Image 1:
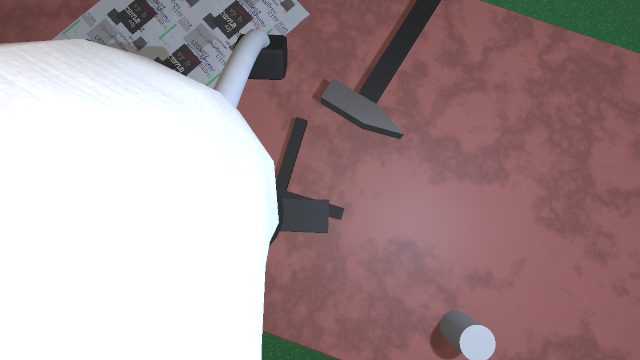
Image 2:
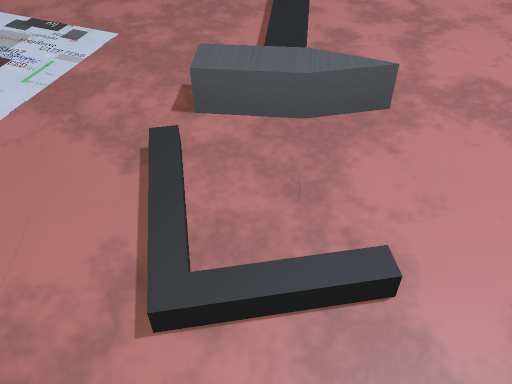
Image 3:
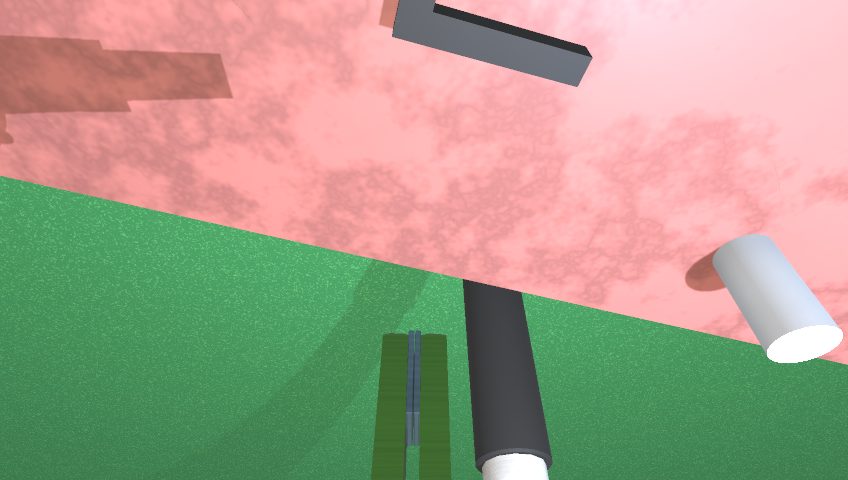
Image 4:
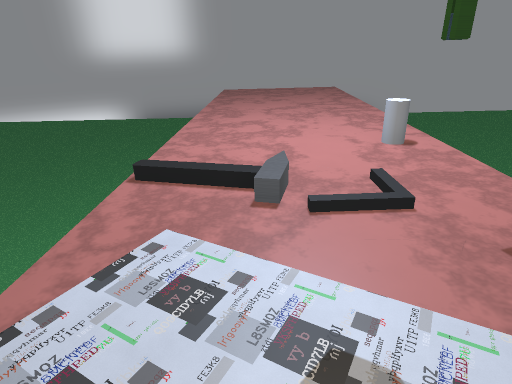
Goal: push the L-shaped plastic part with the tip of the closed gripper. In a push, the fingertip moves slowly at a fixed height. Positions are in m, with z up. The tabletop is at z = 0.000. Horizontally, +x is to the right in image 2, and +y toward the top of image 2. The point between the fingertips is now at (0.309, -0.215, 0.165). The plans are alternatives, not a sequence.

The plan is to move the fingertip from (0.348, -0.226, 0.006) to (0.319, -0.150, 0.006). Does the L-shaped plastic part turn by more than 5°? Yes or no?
Yes

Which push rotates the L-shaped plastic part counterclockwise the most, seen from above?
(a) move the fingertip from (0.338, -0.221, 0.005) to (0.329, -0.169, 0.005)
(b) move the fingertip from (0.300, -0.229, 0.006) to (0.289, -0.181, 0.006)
(a)

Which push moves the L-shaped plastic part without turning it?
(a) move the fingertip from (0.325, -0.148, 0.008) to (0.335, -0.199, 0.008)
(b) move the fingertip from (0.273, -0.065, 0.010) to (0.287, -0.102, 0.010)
(b)

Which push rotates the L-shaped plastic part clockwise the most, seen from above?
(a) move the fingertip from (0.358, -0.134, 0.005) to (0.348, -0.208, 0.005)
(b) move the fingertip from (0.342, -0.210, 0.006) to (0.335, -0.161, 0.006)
(a)

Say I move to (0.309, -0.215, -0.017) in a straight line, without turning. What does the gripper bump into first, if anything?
The table

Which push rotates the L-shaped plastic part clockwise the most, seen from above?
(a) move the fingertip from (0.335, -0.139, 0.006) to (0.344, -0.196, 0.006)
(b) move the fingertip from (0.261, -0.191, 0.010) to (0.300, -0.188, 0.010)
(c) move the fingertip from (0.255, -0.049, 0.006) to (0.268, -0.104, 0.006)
(a)

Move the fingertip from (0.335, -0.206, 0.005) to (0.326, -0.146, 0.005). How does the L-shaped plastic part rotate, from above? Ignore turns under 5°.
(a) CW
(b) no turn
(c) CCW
c

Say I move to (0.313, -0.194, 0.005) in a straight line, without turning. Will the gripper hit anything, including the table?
Yes.

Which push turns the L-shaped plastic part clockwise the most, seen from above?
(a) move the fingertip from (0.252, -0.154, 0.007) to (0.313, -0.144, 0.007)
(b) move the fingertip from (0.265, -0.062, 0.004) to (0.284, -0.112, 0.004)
(a)
